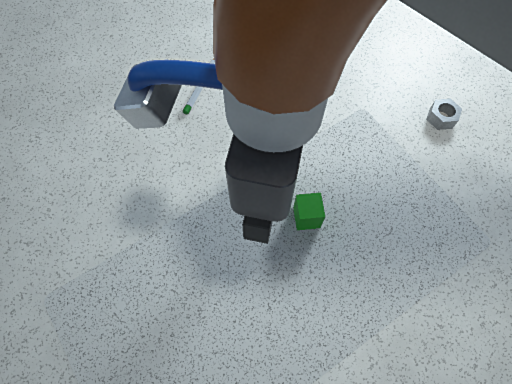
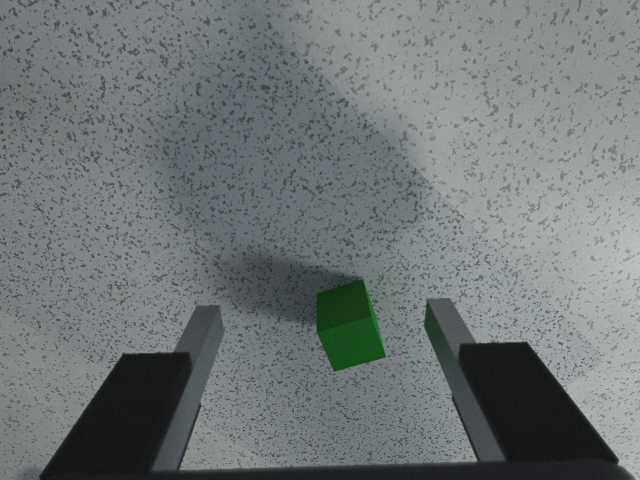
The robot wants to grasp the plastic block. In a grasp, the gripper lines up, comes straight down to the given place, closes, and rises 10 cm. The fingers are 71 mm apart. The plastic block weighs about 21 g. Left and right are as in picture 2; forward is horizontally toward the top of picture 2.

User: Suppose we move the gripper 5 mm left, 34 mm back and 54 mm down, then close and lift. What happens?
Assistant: It's held firmly, and lifts cleanly.
